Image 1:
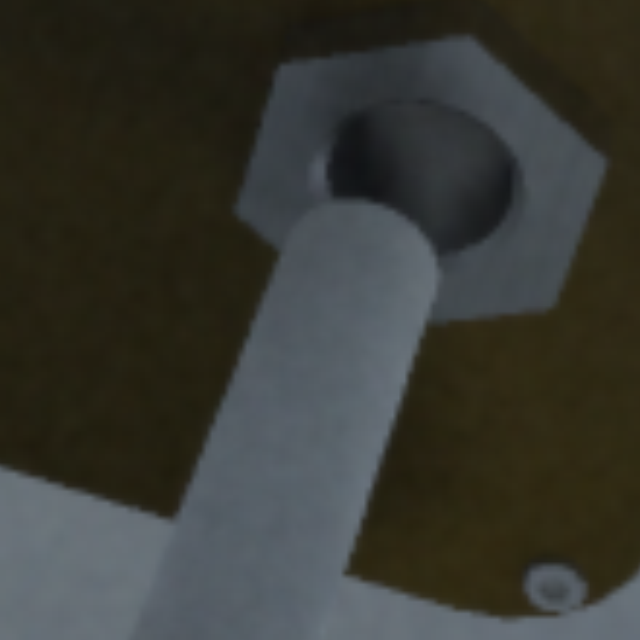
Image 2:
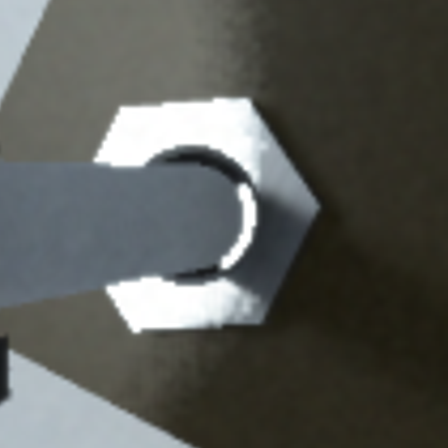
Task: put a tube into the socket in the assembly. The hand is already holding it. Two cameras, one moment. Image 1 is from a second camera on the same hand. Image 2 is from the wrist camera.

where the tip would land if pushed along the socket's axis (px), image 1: (379, 184)
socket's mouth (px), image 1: (417, 187)
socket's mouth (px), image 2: (189, 215)
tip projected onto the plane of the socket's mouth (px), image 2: (214, 220)
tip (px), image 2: (193, 217)
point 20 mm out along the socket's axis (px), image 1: (375, 387)
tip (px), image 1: (361, 265)
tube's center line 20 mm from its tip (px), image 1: (289, 463)
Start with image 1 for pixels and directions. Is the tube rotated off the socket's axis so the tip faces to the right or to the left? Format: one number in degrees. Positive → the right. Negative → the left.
4
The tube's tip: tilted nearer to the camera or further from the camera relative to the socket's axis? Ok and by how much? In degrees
2 deg further
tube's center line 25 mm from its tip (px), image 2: (137, 221)
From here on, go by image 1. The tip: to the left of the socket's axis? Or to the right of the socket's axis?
left
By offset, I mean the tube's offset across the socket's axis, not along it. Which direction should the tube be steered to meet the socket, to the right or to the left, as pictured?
It should be steered to the right.
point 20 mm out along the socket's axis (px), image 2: (135, 206)
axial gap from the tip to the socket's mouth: 9 mm
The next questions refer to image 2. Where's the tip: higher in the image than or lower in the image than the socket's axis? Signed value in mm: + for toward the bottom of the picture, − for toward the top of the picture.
1
